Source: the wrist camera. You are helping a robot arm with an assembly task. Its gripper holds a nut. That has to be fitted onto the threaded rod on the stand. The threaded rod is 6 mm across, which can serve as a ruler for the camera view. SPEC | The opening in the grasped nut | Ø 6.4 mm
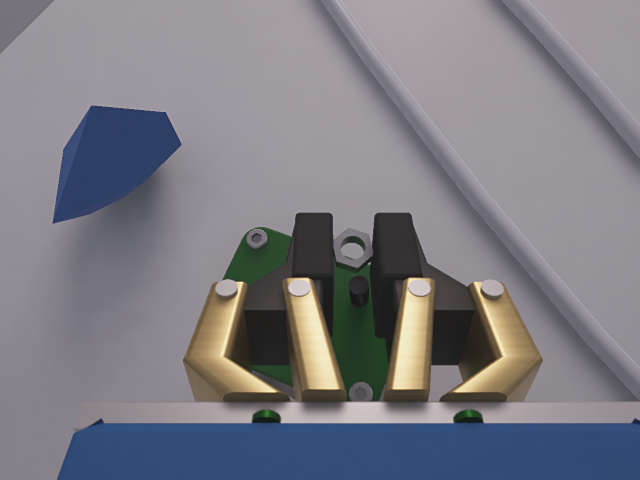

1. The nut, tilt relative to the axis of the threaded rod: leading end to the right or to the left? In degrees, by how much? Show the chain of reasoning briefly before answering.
Leading end at [351, 254]
10 mm back along its center line: [353, 240]
If it were straight, that would be at [350, 240]
The difference has a component of 3.1 px to the right
At about 4.1 px/mm, that's 3.1 / 4.1 = 0.8 mm
Its rear end leans asin(0.8 / 10) = 5° that way, so its leading end points to the left
Answer: Left, 5°
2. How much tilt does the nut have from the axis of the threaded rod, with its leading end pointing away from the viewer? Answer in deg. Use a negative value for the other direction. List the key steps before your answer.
If it were straight, the nut would be seen about 19° from end-on
It's seen about 19° from end-on
Its rear end leans 19 - 19 = 0°
Answer: 0
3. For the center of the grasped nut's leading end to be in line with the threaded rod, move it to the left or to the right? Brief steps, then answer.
Leading end at [351, 254], threaded rod at [358, 284]
Gap along the axis ≈ 14.4 mm
Pushed straight on, it lands at [353, 270]
Its miss has a component of 4.5 px to the left
Scale that way ≈ 3.5 px/mm
Offset = 4.5 / 3.5 = 1.3 mm
Answer: Right
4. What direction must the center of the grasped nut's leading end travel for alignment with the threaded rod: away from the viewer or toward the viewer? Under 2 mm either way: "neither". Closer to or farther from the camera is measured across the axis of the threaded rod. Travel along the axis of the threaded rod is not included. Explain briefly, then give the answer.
Leading end at [351, 254], threaded rod at [358, 284]
Gap along the axis ≈ 14.4 mm
Pushed straight on, it lands at [353, 270]
Its miss has a component of 14.3 px away from the viewer
Scale that way ≈ 3.35 px/mm
Offset = 14.3 / 3.35 = 4.3 mm
Answer: Toward
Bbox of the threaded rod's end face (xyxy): [348, 274, 368, 294]
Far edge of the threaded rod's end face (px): [357, 274]
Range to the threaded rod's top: 15.3 cm
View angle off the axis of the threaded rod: 16°
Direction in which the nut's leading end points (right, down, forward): [0.00, 0.33, 0.94]
